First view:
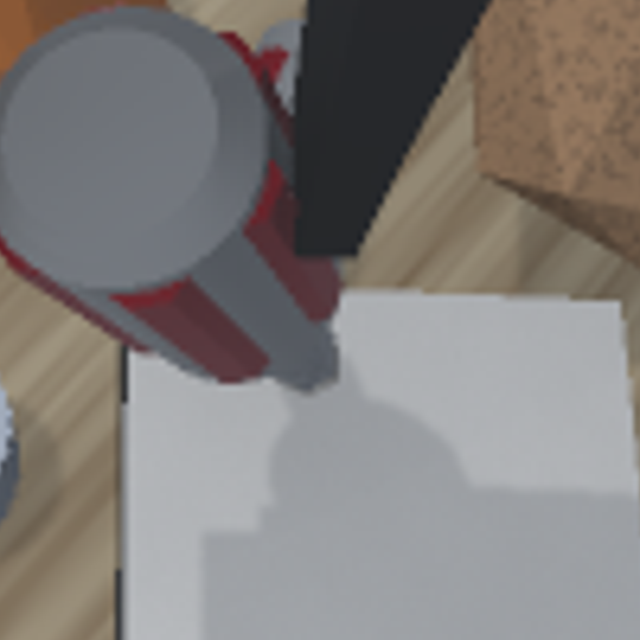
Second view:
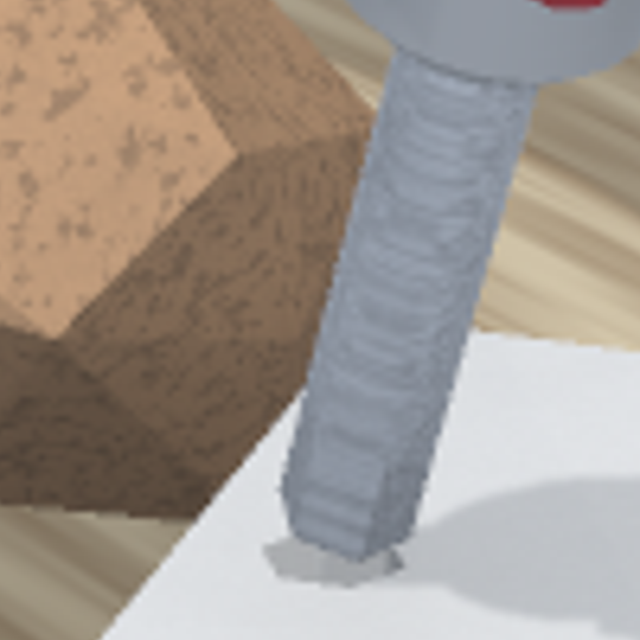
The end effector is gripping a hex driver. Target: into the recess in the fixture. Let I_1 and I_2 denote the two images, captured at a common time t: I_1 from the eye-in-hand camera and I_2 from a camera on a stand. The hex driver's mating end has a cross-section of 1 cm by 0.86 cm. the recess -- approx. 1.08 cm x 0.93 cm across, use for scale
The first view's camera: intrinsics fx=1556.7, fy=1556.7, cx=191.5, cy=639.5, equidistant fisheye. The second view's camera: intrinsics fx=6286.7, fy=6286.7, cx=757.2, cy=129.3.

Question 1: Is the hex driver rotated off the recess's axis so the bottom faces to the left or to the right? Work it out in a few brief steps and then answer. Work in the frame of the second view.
Bottom at (343, 519)
30 mm back along its center line: (431, 196)
If it were straight, that would be at (355, 120)
The difference has a component of 77.4 px to the right
At about 14.63 px/mm, that's 77.4 / 14.63 = 5.3 mm
Its rear end leans asin(5.3 / 30) = 10° that way, so its bottom points to the left
Answer: Left
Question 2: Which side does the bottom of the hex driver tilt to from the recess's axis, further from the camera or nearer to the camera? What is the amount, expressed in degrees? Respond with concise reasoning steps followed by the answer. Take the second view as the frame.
If it were straight, the hex driver would be seen about 67° from end-on
It's seen about 49° from end-on
Its rear end leans 67 - 49 = 18° nearer to the camera, so its bottom points further from the camera
Answer: Further, 18°
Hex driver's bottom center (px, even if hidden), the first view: (305, 357)
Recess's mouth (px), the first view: (305, 362)
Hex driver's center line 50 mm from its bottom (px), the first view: (233, 274)
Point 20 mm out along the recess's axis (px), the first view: (321, 294)
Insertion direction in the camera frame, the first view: [-0.04, 0.25, 0.97]
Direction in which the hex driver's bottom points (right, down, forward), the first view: [0.21, -0.01, 0.98]
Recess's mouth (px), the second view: (333, 557)
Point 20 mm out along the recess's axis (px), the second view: (341, 295)
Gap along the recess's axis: 3.2 mm
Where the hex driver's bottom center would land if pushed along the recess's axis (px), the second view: (342, 561)
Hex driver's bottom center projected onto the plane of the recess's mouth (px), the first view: (302, 366)
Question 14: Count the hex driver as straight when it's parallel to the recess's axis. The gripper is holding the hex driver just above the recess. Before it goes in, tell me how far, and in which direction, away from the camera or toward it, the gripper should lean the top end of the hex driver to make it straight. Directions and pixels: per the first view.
18 degrees, away from the camera
